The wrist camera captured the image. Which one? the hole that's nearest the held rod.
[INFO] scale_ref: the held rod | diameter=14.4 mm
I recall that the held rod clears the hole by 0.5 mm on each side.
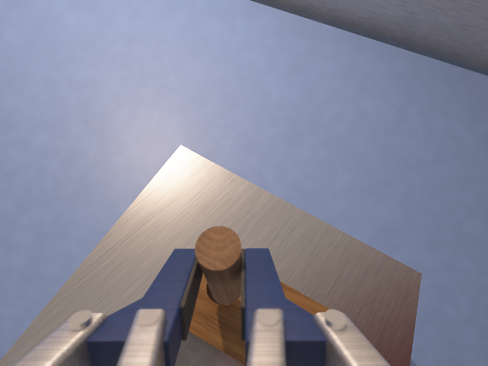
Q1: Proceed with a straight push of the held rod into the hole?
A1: No. Tilt the held rod's tail end 9 deg to the right and 6 deg toward the bottom of the picture, pivoting on its lower end. Move the held rod 1.8 mm to the left and 1.6 mm toward the top of the picture. Then slide it straight in.
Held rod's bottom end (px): (226, 288)
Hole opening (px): (221, 287)
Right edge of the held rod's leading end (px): (241, 288)
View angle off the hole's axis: 8 deg
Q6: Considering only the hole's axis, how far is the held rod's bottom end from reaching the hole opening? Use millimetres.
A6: Can't tell exactly when looking along the axis: about 0 to 13 mm. A side view would help.
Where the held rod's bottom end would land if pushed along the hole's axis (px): (224, 291)
